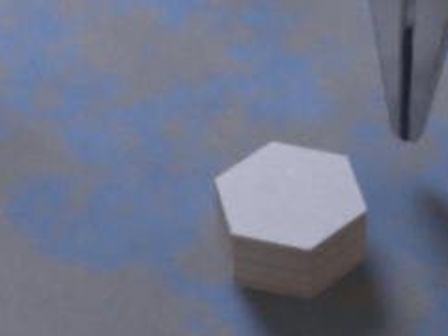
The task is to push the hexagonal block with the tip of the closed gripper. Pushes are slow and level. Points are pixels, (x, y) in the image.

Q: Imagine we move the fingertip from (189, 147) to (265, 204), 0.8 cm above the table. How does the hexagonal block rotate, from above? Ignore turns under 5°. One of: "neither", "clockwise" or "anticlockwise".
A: neither
